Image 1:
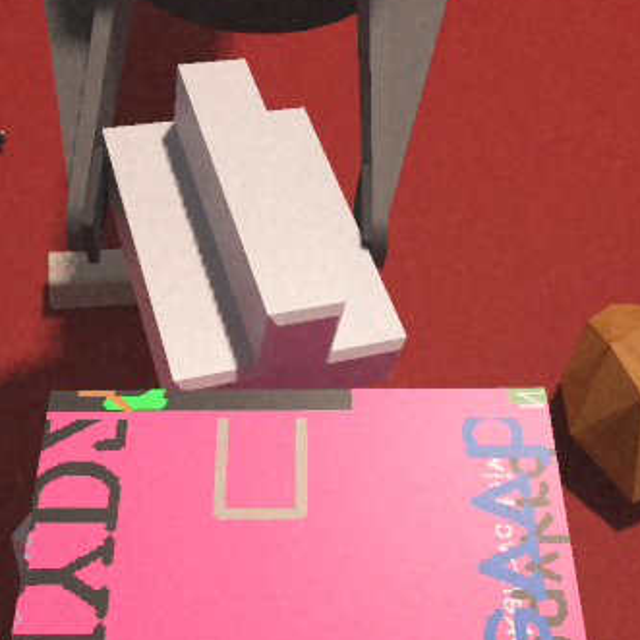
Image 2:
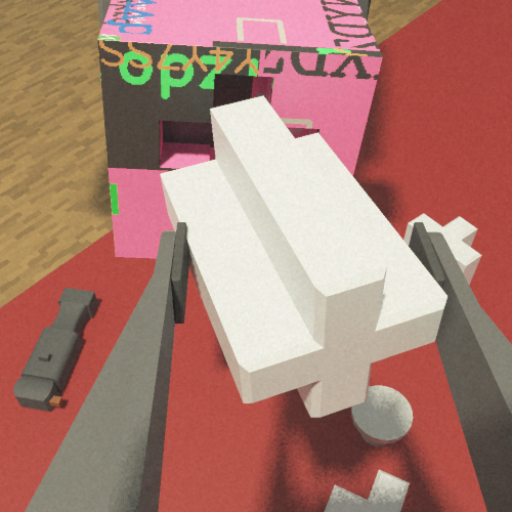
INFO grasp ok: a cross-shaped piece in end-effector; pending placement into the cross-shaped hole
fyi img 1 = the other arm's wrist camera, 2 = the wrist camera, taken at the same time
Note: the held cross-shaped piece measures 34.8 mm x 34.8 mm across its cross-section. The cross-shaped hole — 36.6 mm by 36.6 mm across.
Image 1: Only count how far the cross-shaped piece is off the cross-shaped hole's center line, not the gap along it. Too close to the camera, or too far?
Too close.
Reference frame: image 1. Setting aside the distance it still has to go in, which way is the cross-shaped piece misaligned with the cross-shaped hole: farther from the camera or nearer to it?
Nearer
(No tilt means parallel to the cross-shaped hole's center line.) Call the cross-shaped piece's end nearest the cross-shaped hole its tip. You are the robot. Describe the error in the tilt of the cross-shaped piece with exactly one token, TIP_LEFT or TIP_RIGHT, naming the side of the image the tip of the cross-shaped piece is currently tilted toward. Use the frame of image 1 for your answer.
TIP_RIGHT
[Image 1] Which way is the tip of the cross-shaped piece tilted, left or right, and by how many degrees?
Right, 17 degrees
